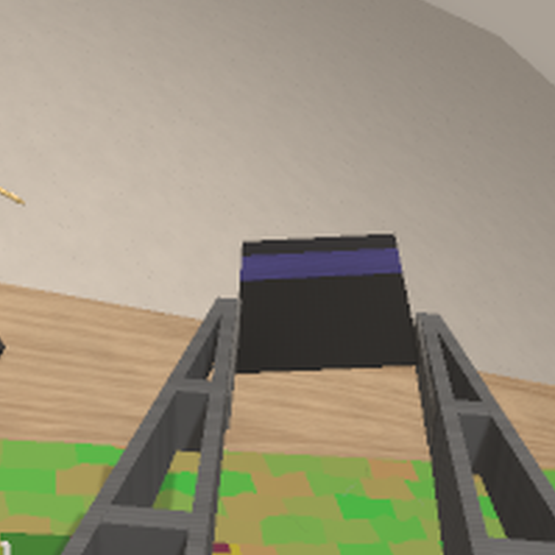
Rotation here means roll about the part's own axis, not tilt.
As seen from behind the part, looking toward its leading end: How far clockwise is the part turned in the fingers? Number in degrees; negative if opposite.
-7
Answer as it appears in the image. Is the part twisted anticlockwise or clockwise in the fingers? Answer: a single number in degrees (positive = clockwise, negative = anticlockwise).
-7
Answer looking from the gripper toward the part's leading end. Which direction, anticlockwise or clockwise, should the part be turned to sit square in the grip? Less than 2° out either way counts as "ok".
clockwise
